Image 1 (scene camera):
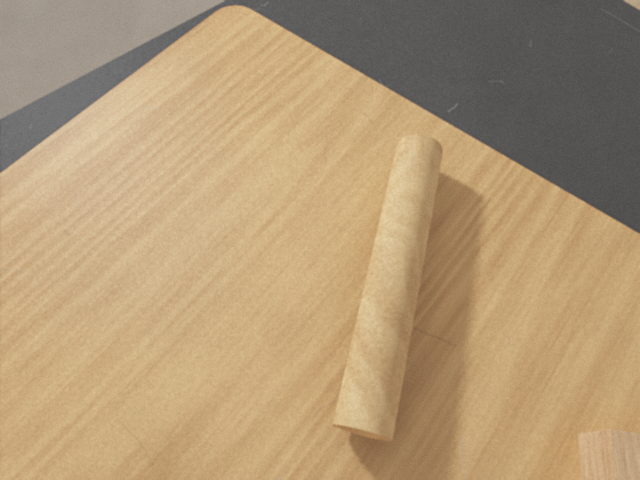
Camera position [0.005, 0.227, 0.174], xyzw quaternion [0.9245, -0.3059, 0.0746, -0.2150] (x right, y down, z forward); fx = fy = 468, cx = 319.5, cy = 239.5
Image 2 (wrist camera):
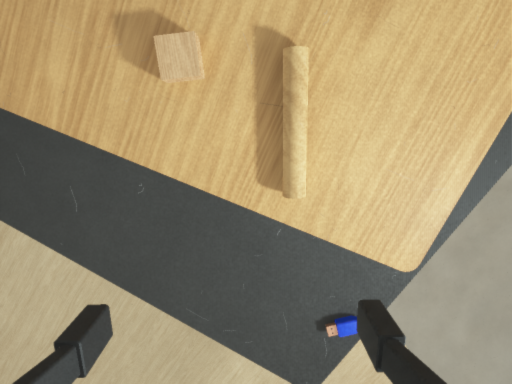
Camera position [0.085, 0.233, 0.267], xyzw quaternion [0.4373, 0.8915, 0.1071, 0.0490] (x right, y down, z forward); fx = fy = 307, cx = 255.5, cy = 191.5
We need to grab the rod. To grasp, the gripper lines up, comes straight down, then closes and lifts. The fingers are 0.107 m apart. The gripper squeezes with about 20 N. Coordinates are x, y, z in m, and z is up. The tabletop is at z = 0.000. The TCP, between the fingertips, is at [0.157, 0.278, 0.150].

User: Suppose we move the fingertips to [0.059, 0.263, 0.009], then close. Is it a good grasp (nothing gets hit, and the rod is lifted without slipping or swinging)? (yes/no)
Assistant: yes

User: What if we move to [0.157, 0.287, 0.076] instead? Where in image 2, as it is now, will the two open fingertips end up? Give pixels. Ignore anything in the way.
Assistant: [172, 257] and [330, 254]
